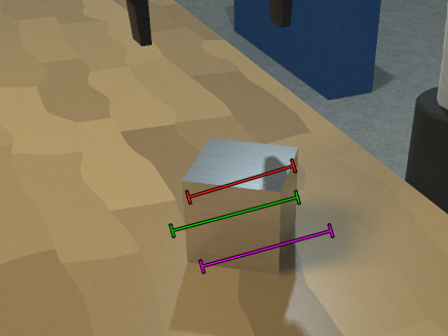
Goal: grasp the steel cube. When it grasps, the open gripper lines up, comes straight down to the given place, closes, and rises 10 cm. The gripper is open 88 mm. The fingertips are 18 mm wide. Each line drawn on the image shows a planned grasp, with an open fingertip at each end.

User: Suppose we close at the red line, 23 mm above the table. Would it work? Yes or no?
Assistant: No
